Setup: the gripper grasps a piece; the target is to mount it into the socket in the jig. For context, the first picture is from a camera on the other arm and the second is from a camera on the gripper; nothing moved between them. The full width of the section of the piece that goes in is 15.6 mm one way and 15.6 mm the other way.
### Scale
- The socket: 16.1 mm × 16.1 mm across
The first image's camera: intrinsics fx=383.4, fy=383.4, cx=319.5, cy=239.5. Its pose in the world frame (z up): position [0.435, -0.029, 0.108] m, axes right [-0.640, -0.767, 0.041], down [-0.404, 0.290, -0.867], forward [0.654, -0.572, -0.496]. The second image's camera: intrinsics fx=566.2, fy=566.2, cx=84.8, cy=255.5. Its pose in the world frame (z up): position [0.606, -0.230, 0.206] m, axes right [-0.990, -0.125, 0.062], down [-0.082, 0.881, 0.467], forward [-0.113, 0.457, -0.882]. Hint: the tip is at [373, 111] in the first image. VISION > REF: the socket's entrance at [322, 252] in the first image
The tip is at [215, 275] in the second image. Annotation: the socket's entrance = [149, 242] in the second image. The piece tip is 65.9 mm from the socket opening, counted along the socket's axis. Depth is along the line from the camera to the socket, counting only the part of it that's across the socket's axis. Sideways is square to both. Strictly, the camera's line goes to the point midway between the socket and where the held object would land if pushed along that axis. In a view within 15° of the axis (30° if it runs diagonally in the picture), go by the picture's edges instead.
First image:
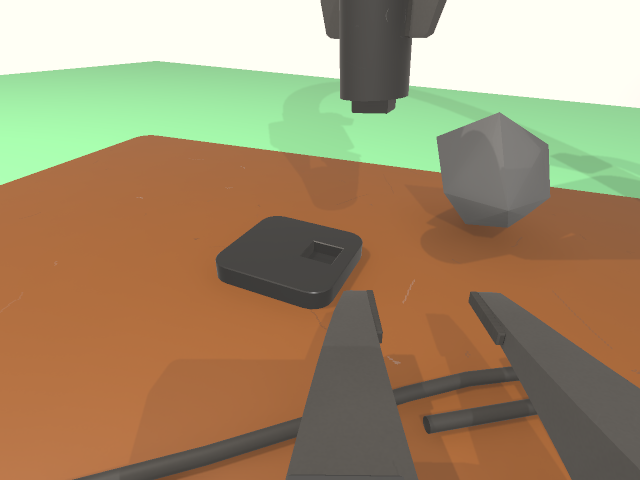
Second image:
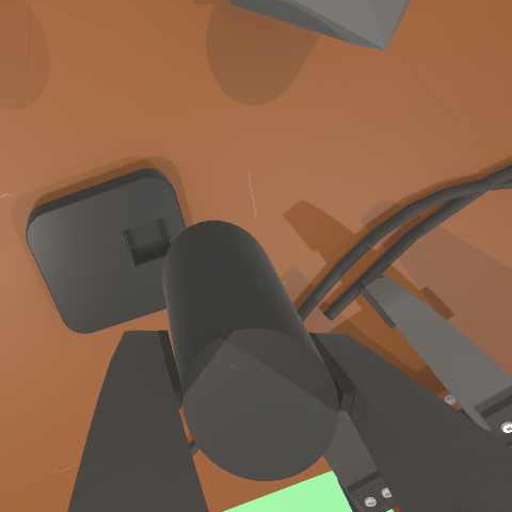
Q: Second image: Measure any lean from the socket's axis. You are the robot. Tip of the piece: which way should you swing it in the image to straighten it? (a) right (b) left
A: b

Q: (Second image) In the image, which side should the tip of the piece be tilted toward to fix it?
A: Left

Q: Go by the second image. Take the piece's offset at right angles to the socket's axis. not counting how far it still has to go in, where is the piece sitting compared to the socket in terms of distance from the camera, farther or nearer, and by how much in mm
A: nearer, 18.1 mm

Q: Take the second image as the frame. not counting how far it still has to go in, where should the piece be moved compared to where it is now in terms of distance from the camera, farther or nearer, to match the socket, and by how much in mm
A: farther, 18.1 mm

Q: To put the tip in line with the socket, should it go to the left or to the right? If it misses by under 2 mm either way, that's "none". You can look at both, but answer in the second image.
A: Left

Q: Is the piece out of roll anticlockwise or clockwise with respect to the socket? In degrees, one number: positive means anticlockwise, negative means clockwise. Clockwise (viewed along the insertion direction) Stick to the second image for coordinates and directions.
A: +2

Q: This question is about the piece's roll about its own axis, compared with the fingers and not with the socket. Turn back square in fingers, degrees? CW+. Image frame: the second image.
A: +22°

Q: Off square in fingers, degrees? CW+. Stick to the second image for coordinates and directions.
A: -22°
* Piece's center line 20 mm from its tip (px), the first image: [375, 60]
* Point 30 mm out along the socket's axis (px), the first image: [325, 196]
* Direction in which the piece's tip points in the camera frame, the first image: [0.03, 0.90, 0.44]
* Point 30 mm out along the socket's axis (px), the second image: [163, 281]
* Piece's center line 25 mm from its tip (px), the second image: [233, 328]
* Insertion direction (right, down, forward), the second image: [-0.06, -0.47, 0.88]
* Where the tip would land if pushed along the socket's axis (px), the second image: [168, 187]
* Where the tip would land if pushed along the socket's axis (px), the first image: [360, 240]

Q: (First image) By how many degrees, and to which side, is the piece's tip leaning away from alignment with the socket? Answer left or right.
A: 5 degrees, right

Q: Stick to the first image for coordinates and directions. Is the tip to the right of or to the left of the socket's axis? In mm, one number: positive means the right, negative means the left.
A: +18.8

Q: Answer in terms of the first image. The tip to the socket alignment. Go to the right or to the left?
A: Left
